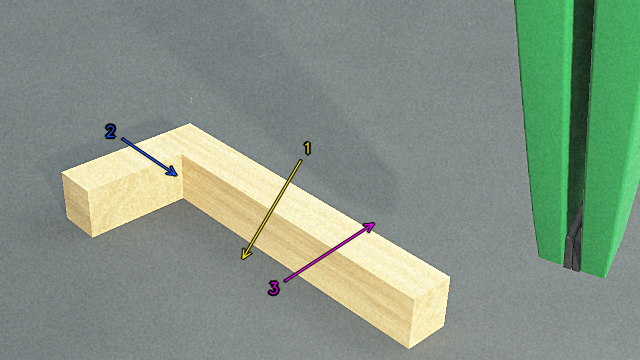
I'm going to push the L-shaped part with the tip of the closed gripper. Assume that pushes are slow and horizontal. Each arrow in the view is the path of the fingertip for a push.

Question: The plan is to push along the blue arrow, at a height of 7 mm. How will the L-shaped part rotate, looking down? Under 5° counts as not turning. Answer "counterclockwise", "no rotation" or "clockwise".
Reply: no rotation
